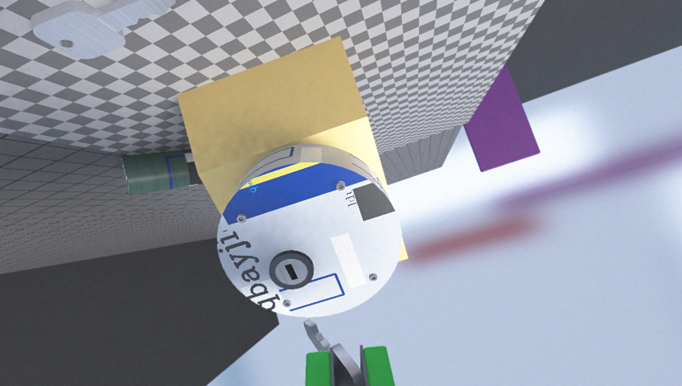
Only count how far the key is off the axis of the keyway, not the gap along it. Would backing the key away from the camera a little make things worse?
Yes
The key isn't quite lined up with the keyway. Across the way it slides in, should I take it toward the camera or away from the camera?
toward
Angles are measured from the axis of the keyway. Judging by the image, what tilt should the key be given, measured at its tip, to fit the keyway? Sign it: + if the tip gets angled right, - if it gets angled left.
26°
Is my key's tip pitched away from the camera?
Yes.
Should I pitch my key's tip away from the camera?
No.
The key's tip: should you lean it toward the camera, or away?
toward
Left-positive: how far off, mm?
-8 mm
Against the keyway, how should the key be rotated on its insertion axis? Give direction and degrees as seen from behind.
Anticlockwise 15°
